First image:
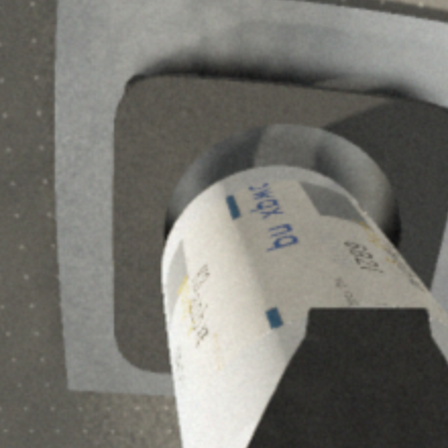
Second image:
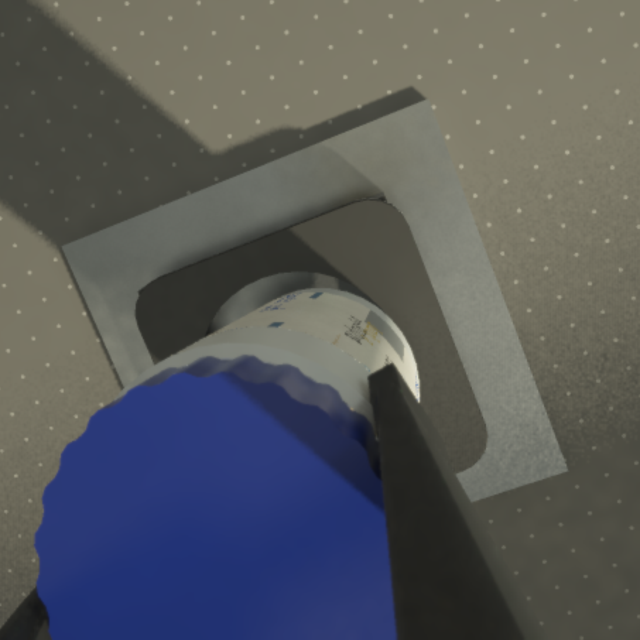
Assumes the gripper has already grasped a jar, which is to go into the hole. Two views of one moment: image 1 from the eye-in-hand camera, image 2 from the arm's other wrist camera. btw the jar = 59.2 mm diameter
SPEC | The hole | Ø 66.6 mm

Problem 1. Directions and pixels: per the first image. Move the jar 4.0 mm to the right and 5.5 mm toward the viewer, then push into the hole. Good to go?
Not yet. Tilt the jar's tail end 10° to the left, pivoting on its leading end. Then make that move, and guide it straight in.
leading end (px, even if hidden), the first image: (269, 266)
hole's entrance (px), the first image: (283, 239)
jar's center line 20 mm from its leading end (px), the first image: (284, 300)
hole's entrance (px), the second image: (301, 374)
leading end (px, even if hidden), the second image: (322, 383)
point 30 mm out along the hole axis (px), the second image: (291, 416)
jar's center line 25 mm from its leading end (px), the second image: (308, 405)
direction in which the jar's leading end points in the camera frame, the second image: [0.16, 0.01, 0.99]
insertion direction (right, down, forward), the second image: [0.07, -0.13, 0.99]
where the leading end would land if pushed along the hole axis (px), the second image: (322, 377)
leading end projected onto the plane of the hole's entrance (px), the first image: (269, 258)

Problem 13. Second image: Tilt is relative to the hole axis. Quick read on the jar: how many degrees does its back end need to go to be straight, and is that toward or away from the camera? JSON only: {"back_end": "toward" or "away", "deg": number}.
{"back_end": "away", "deg": 7}

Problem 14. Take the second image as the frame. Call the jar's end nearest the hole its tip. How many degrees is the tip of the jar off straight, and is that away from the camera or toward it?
7°, away from the camera
